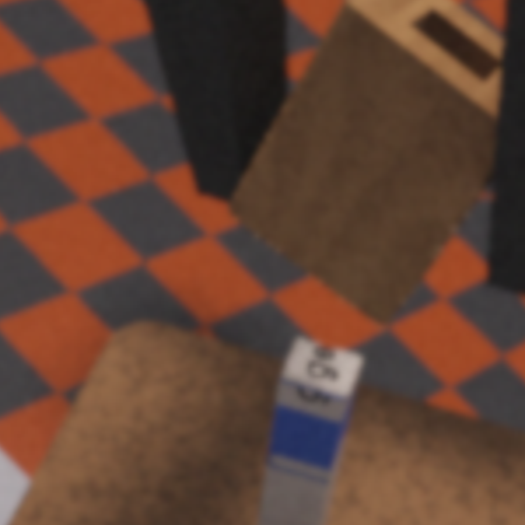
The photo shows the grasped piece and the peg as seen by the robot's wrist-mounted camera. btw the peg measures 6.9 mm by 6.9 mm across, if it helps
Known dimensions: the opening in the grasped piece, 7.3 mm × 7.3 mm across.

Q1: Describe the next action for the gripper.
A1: Swing the grasped piece's back end 21 deg left and 10 deg to the near side, pivoting on its leading end. Turn it 9 deg counterclockwise, as seen from its back end. Move the grasped piece 1.0 mm right and 5.7 mm to the far side. Then push it straight on.

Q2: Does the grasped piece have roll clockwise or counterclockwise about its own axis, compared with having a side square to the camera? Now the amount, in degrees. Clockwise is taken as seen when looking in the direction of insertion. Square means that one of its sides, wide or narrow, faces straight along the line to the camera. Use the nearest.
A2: clockwise, 5 deg

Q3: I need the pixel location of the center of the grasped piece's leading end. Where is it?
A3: (333, 241)

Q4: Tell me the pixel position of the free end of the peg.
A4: (321, 369)

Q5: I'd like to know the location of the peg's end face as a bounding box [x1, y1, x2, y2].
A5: [279, 338, 361, 400]

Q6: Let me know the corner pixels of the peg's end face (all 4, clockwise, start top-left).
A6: (297, 338), (361, 357), (345, 400), (279, 381)

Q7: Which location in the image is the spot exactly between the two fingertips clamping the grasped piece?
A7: (385, 219)

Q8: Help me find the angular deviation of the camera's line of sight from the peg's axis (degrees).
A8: 48 deg

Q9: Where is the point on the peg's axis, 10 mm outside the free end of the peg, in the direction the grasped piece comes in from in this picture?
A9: (335, 291)

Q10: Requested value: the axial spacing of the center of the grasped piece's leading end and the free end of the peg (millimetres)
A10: 20.0 mm

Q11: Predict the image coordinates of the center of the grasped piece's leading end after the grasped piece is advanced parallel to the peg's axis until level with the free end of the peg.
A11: (304, 405)

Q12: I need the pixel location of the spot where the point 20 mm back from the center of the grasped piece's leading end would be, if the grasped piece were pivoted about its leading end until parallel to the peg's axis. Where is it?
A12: (370, 29)
